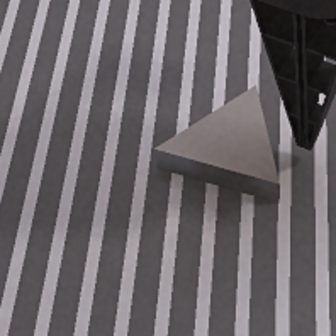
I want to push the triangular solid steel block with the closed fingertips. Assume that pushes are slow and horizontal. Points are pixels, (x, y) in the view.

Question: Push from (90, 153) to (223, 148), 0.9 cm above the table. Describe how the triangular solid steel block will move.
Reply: It slides, and turns counterclockwise by about 25° (seen from above).
